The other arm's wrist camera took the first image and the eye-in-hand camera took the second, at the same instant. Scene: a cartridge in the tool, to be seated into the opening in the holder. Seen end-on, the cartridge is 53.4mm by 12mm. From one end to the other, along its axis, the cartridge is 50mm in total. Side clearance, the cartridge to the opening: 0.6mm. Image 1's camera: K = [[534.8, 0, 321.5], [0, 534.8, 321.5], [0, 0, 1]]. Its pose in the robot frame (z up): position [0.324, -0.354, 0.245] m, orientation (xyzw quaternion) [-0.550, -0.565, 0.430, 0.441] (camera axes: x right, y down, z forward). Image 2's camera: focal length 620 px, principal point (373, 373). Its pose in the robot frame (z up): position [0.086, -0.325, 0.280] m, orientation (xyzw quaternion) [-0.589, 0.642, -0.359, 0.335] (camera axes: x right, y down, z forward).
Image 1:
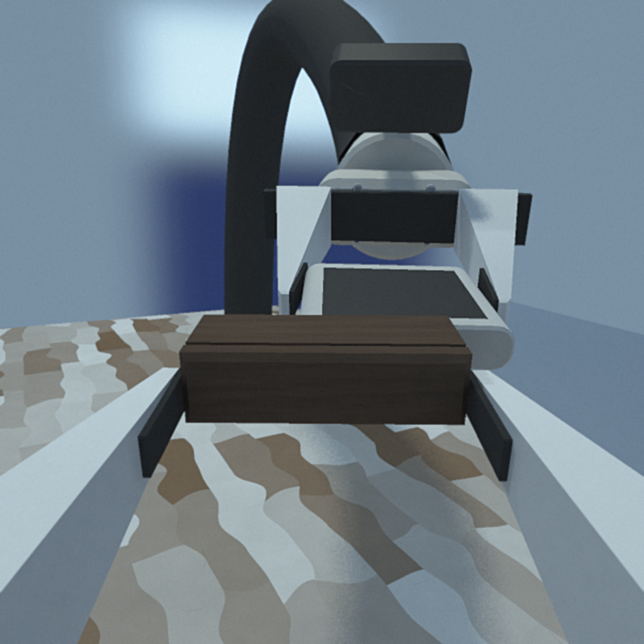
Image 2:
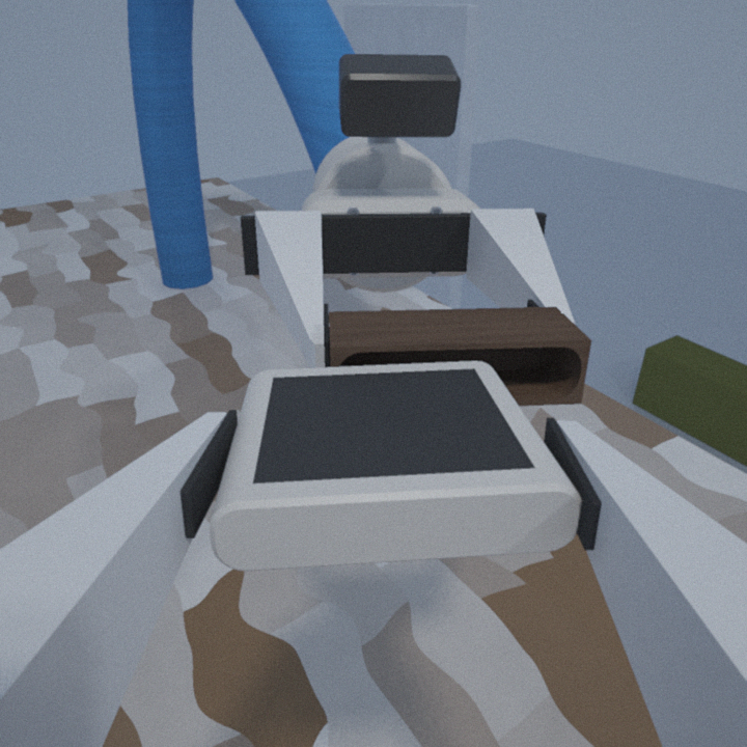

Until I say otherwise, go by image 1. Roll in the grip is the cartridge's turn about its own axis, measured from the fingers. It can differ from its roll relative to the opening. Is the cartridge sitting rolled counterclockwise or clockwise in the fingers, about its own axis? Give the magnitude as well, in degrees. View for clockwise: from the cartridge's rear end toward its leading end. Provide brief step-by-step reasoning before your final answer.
Across its leading end, its midline runs from (300, 344) to (511, 350)
Square in the fingers, that would run from (300, 347) to (511, 347)
So it's rolled about 2° counterclockwise
Answer: Counterclockwise, 2 degrees
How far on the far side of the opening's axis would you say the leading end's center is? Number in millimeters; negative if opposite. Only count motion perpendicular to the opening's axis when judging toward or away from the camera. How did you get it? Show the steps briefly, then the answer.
Image 1: leading end at (405, 347), opening at (325, 346)
Image 2: leading end at (373, 389), opening at (460, 376)
Let g be the gap along the axis, d the offset away from image 1's camera, and s the offset to the right in image 1
s ≈ 19.0 mm
In image 1 it looks -0.1 mm out along the axis: 0.38 g - 0.91 d + 0.18 s = -0.1
In image 2 it looks -5.5 mm out along the axis: 0.48 g + 0.7 d - 0.54 s = -5.5
Solving: g = 2.7 mm, d = 5.0 mm
Answer: 5.0
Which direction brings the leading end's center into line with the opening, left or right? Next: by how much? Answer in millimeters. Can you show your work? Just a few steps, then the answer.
Leading end at (405, 347), opening at (325, 346)
Gap along the axis ≈ 2.6 mm
Pushed straight in, it lands at (407, 351)
Its miss has a component of 79.4 px right
Scale that way ≈ 4.18 px/mm
Offset = 79.4 / 4.18 = 19.0 mm
Answer: Left, 19.0 mm
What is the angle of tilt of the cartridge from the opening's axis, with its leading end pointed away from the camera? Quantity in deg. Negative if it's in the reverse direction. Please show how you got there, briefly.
Leading end at (405, 347)
30 mm back along its center line: (392, 303)
If it were straight, that would be at (391, 308)
The difference has a component of 5.0 px closer to the camera
At about 3.18 px/mm, that's 5.0 / 3.18 = 1.6 mm
Its rear end leans asin(1.6 / 30) = 3° that way, so its leading end points farther from the camera
Answer: 3
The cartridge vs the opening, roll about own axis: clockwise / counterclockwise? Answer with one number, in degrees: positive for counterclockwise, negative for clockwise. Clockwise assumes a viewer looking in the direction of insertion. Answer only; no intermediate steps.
1
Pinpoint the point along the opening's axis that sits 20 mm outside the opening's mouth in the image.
(325, 318)
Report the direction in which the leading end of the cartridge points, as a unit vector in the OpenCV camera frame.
[-0.01, 0.39, -0.92]
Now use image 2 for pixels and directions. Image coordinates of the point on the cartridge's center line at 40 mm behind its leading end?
(392, 492)
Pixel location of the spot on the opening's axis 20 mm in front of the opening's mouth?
(482, 421)
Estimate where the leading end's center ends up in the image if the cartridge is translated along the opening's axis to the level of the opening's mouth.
(372, 384)
